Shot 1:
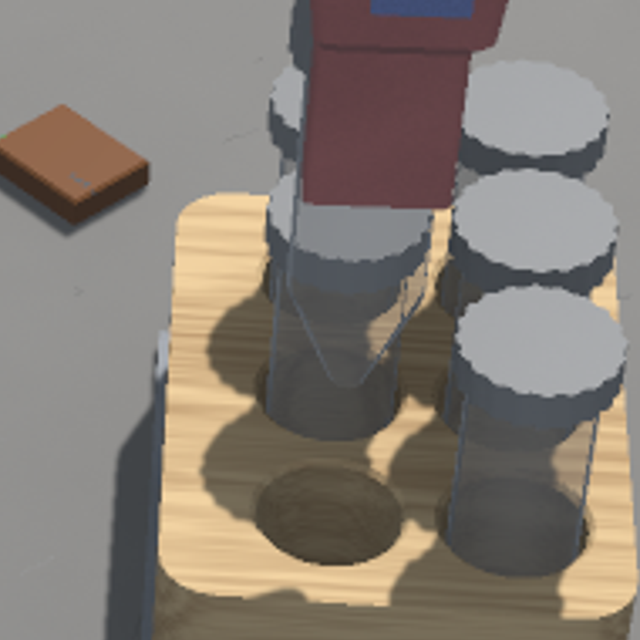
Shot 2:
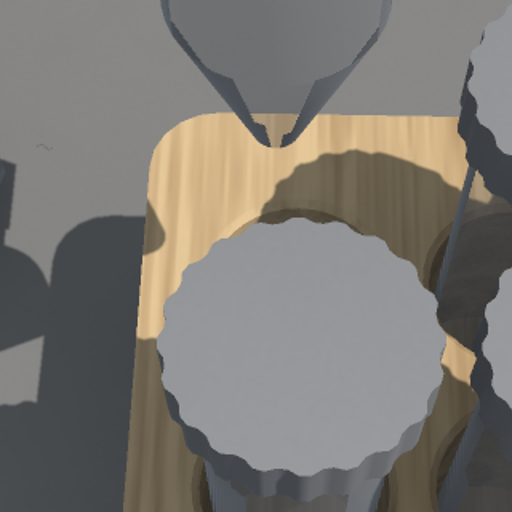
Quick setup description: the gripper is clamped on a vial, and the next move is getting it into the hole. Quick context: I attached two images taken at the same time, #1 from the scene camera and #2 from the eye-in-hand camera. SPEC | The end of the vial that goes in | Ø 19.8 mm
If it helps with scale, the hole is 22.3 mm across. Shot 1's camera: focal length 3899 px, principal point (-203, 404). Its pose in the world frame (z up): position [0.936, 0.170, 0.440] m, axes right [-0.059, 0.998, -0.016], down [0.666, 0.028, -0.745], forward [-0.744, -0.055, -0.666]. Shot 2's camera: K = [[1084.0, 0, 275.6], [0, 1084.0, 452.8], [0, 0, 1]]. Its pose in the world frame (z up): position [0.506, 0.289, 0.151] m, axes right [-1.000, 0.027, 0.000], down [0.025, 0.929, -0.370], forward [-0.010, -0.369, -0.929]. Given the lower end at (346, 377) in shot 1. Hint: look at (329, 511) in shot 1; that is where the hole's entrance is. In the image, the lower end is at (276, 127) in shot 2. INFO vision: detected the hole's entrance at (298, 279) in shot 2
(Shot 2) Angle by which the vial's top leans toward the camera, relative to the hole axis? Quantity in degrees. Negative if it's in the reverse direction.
0
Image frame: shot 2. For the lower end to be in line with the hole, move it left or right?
right
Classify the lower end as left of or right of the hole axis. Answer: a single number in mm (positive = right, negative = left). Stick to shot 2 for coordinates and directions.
-3
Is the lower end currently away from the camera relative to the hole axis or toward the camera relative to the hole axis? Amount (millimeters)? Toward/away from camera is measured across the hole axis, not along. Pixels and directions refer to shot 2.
0 mm
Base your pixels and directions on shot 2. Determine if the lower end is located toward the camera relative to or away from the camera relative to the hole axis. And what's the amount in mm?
0 mm
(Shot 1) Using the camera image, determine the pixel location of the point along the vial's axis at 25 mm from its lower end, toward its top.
(359, 244)
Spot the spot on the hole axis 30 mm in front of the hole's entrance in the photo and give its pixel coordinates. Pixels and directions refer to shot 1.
(345, 362)
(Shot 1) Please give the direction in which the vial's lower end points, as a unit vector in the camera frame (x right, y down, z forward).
[0.02, 0.75, 0.67]
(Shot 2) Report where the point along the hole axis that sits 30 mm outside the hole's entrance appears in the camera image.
(303, 124)
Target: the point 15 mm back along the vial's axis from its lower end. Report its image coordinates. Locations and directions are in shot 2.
(276, 17)
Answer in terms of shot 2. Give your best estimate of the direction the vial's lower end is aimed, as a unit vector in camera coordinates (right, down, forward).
[0.00, 0.37, 0.93]
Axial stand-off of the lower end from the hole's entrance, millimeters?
30 mm
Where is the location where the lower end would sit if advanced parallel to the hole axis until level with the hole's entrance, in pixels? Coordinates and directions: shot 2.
(276, 280)
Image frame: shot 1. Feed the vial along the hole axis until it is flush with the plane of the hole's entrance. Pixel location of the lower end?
(331, 523)
